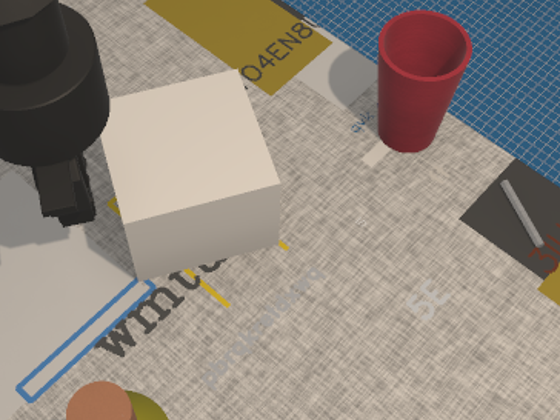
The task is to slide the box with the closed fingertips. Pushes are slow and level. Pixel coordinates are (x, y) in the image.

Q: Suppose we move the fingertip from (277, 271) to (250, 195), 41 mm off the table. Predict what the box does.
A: It slides, and turns counterclockwise by about 20° (seen from above).
